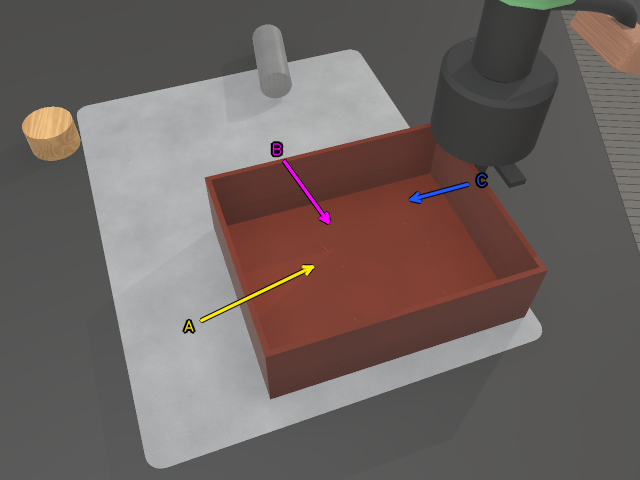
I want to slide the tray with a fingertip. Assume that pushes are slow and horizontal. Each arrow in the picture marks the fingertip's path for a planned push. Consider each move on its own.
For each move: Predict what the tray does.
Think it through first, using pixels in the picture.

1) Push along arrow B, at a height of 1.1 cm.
Center of mass: (363, 254)
Path: (284, 161) to (328, 222)
Looking along the push, its line passes 0.4 cm right of the center of mass.
That leaves almost no lever to turn it.
Answer: It slides along with almost no turn.

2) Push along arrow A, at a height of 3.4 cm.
Center of mass: (363, 254)
Path: (201, 320) to (312, 266)
Looking along the push, its line passes 0.1 cm left of the center of mass.
That leaves almost no lever to turn it.
Answer: It slides along with almost no turn.
